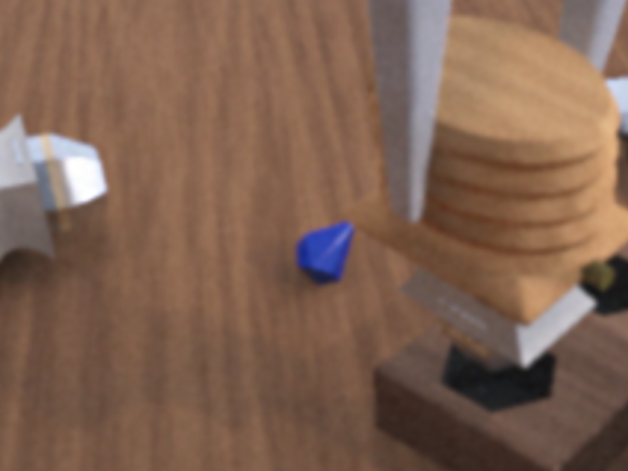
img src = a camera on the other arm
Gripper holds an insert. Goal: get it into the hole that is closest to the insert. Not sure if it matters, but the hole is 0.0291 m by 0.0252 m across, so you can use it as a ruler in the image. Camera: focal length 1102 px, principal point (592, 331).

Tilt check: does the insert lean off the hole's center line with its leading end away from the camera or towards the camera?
Away
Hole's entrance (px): (499, 370)
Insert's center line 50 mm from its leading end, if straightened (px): (511, 151)

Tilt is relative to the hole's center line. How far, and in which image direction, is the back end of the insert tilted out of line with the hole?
4° to the left

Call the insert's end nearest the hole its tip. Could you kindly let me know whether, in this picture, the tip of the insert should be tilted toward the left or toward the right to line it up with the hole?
The tip should be tilted toward the left.
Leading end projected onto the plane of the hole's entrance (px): (495, 375)
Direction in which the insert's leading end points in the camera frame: [-0.04, 0.70, 0.71]
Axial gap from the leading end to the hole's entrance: 8.4 mm
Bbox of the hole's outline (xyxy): [441, 332, 556, 411]
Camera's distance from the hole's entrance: 25.4 cm
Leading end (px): (497, 347)
